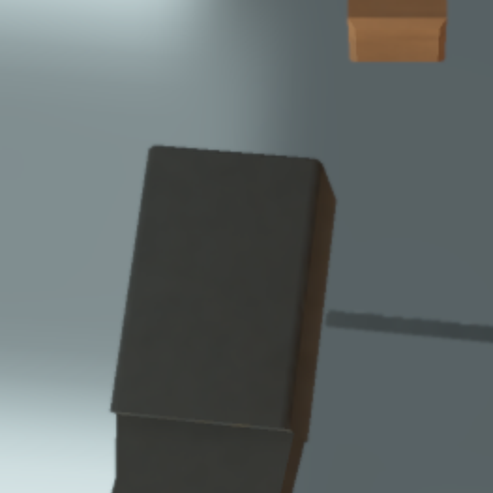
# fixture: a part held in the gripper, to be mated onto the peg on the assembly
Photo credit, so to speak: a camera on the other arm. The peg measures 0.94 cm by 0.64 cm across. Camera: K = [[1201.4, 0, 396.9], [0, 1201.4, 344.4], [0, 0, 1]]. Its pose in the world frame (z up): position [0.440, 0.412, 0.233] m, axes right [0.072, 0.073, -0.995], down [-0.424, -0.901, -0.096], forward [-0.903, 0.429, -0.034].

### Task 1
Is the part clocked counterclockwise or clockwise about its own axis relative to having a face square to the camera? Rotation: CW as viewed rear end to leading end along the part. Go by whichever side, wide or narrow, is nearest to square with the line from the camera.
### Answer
counterclockwise
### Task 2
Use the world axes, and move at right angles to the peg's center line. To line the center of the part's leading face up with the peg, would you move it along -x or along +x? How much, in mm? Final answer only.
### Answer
+x, 3.7 mm
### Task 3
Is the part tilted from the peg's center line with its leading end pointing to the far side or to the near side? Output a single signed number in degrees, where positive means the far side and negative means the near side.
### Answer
-16.0
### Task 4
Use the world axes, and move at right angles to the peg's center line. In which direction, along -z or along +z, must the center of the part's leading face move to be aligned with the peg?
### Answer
-z
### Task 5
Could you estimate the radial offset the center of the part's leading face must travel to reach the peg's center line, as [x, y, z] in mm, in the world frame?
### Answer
[3.7, 1.0, -14.0]
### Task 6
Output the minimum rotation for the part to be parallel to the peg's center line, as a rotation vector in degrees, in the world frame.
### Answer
[5, -1, 16]
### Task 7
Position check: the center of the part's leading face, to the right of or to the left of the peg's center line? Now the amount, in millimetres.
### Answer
left, 14.0 mm
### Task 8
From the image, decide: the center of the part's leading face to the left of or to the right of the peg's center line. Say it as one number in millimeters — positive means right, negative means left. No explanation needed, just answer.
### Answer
-14.0
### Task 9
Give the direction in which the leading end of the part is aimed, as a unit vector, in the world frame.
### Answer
[0.27, 0.96, -0.02]
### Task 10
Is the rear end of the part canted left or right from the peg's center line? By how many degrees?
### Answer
left, 4.9°
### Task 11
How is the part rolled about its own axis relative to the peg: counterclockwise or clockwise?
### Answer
counterclockwise
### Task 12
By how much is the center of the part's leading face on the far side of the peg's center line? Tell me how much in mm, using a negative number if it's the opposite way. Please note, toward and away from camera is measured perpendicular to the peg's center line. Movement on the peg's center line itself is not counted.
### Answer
3.7
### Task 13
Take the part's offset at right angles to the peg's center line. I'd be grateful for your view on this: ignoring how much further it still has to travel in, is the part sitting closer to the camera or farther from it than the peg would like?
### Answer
farther
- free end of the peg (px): x=397, y=45
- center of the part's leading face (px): x=247, y=173
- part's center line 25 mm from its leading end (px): x=212, y=435
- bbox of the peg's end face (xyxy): [355, 28, 439, 62]
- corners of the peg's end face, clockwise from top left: x=355, y=28, x=439, y=28, x=437, y=62, x=356, y=62
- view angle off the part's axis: 73.3°
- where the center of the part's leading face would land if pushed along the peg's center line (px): x=254, y=63
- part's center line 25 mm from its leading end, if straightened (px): x=231, y=419
